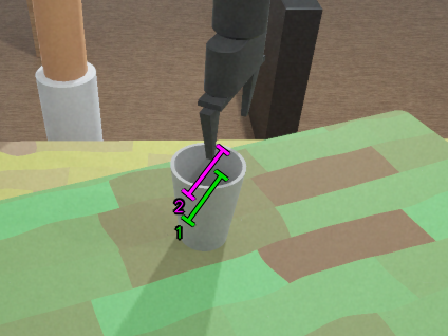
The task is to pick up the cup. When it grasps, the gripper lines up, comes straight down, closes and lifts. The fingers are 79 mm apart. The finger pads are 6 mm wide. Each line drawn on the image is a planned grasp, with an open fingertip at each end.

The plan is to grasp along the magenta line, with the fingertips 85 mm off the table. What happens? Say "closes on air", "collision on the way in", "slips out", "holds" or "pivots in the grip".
holds
